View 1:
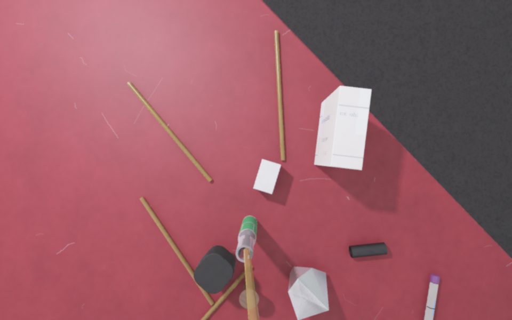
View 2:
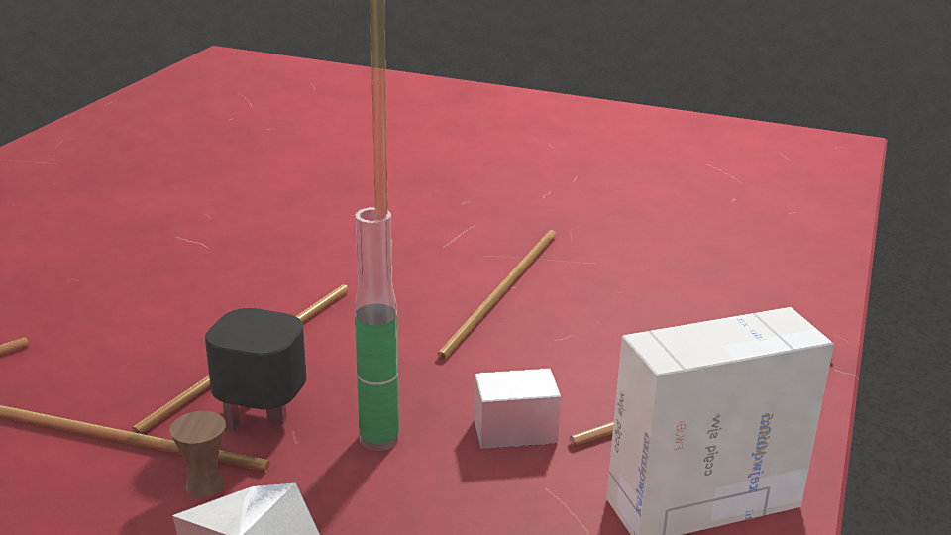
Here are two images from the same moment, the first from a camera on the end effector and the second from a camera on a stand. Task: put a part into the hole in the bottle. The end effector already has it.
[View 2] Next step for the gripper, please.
Swing the part's tail end 5° away from the viewer, pivoting on its tip. Move the part 3.4 mm to the left. Then guide it straight in.
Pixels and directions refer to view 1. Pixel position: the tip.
(246, 250)
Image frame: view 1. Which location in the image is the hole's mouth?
(244, 253)
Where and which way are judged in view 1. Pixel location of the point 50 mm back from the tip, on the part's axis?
(249, 278)
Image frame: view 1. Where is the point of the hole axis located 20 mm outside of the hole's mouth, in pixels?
(242, 262)
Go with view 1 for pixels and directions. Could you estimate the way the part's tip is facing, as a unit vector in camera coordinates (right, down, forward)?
[-0.07, -0.04, 1.00]
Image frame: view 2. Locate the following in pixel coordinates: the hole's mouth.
(373, 214)
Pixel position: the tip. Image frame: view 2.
(381, 212)
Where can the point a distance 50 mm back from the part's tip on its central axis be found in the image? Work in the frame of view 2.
(379, 99)
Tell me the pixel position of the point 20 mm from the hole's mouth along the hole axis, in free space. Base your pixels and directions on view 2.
(371, 169)
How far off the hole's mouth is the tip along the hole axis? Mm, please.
1.3 mm
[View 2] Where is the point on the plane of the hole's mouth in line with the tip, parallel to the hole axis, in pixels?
(381, 215)
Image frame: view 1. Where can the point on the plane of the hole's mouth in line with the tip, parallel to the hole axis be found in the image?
(246, 250)
